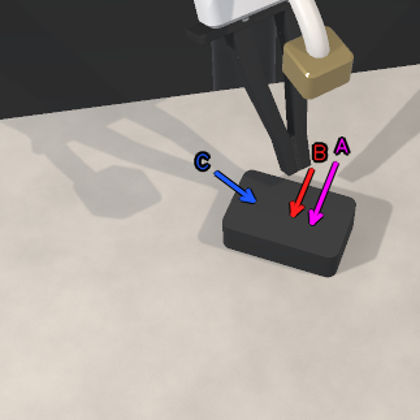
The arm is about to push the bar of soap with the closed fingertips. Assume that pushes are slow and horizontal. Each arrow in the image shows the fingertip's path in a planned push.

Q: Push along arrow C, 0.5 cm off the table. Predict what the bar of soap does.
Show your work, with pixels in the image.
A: The push goes from [216, 173] to [253, 200].
In the image, it goes mostly right.
The center of mass is at [289, 222]. Projected to the push's height, it's at [289, 228].
The push's line passes through the center of mass.
Pushing right, through the center of mass, slides it with almost no turn.
Answer: It slides along with almost no turn.
